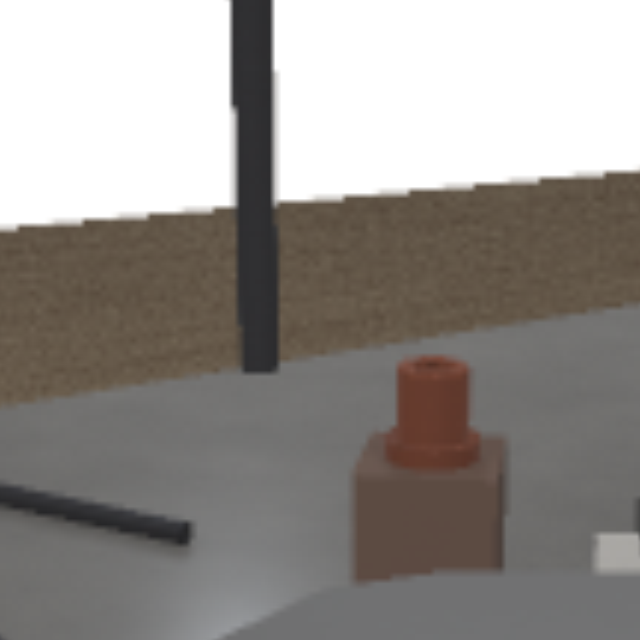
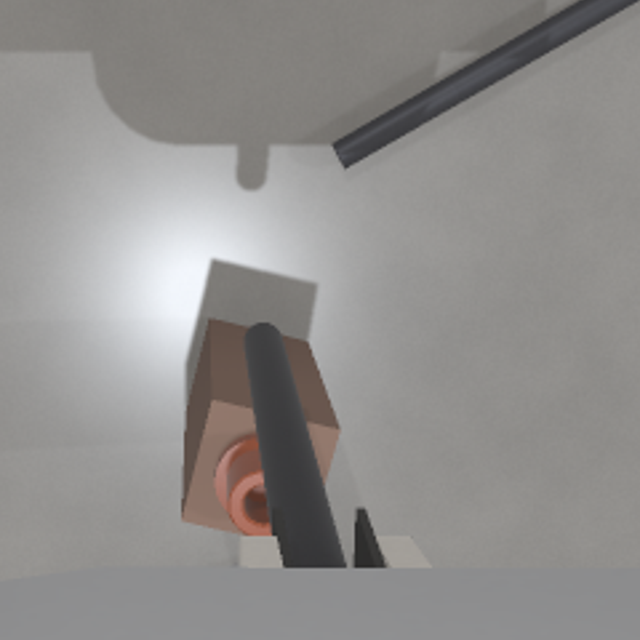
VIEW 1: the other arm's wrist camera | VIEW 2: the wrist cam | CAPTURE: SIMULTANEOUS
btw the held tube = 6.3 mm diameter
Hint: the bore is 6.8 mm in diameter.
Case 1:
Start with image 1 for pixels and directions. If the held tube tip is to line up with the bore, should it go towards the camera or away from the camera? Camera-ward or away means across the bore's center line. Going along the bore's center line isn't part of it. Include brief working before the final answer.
Image 1: tip at [259, 368], bore at [433, 365]
Image 2: tip at [263, 341], bore at [264, 505]
Let g be the gap along the axis, d the offset away from image 1's camera, and s the offset to the right in image 1
s ≈ -27.9 mm
In image 1 it looks -1.0 mm out along the axis: 0.96 g + 0.27 d + 0.01 s = -1.0
In image 2 it looks 3.5 mm across the axis (right is positive): 0.98 d - 0.22 s = 3.5
Solving: g = 0.0 mm, d = -2.7 mm
So: Away
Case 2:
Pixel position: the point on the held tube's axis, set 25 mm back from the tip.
[256, 213]
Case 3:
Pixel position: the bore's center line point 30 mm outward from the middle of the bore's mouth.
[435, 182]
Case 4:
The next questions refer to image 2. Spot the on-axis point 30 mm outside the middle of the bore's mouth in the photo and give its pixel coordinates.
[273, 575]
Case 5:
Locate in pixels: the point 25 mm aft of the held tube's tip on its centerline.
[271, 380]
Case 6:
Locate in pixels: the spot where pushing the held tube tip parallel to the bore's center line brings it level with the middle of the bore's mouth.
[263, 341]
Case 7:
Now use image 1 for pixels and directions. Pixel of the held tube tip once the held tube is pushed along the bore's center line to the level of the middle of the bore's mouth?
[259, 369]
